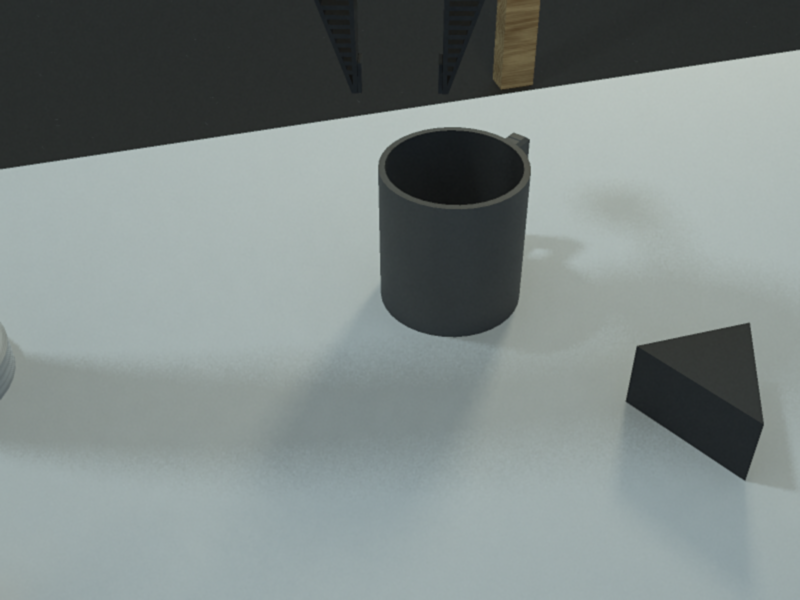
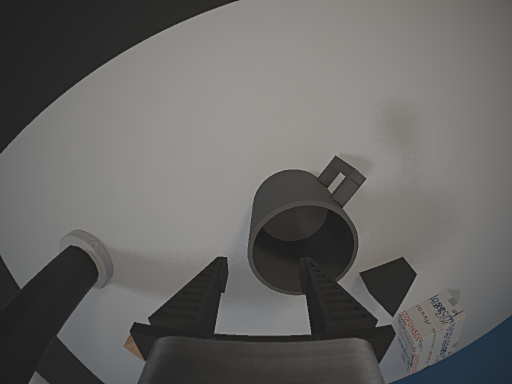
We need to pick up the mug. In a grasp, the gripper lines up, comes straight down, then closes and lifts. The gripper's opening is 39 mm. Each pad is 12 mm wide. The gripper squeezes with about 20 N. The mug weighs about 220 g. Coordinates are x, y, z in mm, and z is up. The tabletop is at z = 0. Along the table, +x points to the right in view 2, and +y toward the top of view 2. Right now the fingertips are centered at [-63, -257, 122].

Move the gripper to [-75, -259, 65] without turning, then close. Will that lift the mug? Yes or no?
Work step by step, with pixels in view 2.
Open fingertips: [222, 223] and [273, 223]
Their height above the table: 65 mm
Way in: clear.
The fingers overlap it by 21 mm from their tips.
Width at the pads: 6 mm
Once gripped, the pads press on it head-on.
Weight: about 220 g
Center of mass: [300, 218], 41 mm horizontally from the middle of where it's gripped
The pads can hold that.
Answer: Yes
